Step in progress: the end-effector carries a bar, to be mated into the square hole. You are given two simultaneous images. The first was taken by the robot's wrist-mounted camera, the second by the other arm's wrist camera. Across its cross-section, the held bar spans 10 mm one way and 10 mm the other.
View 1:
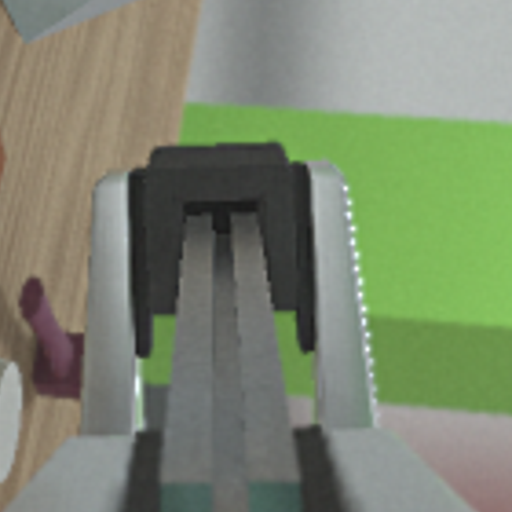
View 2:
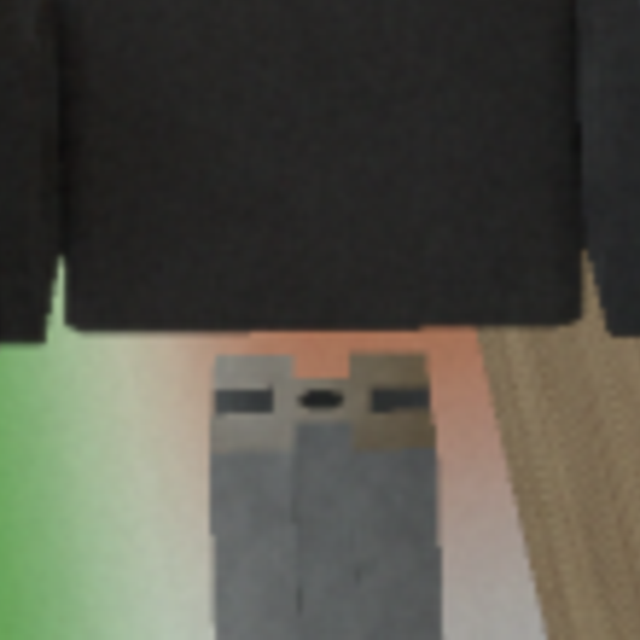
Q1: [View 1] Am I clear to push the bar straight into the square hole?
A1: Yes. It's lined up and straight, so slide it straight in.
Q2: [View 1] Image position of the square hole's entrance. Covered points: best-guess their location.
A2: [220, 240]
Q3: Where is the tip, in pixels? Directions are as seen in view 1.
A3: [222, 249]
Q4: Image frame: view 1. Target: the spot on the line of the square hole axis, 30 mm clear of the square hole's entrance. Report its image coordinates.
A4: [222, 281]
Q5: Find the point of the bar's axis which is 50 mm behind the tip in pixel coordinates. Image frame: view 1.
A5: [225, 326]
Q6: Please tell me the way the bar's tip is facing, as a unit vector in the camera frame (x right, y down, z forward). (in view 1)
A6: [0.05, -0.03, 1.00]
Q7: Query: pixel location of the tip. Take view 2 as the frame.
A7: [321, 400]
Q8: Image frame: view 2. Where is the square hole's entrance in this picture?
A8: [321, 231]
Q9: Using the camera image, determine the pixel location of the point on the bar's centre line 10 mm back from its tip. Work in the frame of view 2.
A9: [328, 620]
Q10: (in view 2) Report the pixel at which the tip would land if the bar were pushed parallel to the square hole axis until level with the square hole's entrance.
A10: [316, 230]
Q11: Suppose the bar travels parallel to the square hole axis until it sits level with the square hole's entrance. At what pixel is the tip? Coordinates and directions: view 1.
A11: [222, 239]
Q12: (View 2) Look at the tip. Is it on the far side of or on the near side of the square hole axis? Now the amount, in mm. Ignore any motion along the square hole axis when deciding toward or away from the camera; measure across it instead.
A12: Far side, 0.1 mm
